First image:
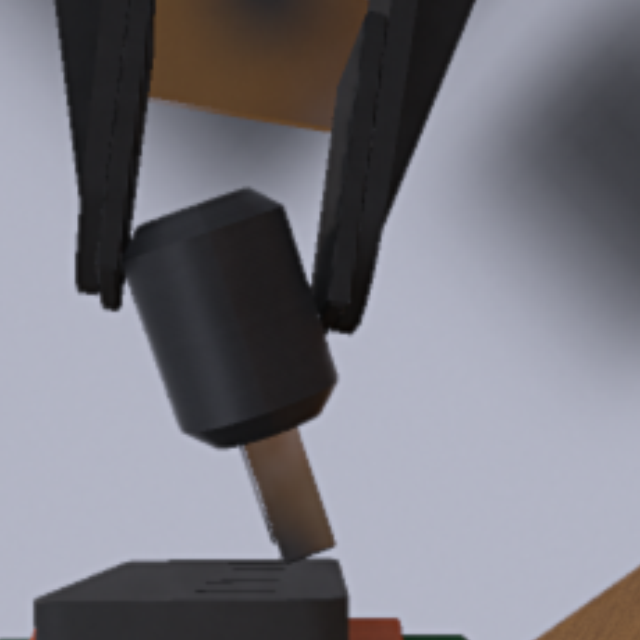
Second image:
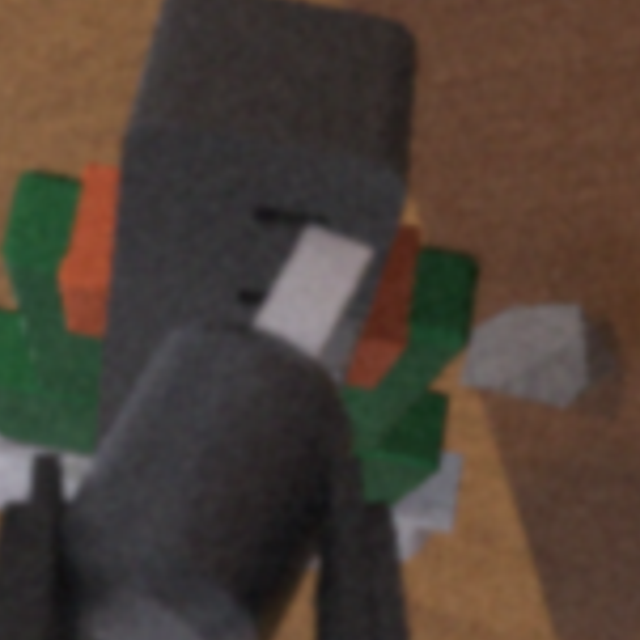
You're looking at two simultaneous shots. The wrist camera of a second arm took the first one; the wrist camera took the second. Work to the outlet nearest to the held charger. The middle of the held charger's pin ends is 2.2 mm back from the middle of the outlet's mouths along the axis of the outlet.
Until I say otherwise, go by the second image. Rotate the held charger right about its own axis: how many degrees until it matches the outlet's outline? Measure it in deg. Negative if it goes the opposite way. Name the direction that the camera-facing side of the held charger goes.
7
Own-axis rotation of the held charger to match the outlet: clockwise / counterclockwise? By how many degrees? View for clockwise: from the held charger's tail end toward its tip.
clockwise, 7°
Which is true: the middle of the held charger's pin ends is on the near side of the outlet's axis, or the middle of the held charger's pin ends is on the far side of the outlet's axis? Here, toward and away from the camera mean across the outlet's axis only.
near side
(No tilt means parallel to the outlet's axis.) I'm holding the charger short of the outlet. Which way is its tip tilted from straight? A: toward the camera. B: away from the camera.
A
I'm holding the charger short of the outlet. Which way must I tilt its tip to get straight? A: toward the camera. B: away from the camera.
B
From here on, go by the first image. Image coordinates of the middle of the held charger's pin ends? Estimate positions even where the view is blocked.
[303, 545]
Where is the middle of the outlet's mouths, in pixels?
[255, 565]
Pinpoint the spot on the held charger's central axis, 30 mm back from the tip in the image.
[219, 296]
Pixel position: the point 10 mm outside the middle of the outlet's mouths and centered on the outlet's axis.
[253, 479]
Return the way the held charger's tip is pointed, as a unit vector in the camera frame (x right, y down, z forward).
[0.32, 0.91, 0.28]
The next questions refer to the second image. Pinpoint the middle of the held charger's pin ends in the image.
[339, 276]
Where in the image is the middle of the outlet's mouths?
[281, 262]
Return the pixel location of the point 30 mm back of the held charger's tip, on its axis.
[196, 539]
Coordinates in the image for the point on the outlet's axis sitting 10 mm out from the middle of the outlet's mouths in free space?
[269, 341]
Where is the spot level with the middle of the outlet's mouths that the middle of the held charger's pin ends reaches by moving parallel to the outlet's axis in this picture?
[341, 259]
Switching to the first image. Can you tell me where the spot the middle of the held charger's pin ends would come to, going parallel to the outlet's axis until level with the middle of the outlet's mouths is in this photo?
[303, 563]
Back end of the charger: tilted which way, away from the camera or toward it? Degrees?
Toward the camera, 10°
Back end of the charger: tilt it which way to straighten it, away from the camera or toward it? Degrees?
Away from the camera, 10°
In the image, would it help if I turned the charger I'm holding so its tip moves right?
No
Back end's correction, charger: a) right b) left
a
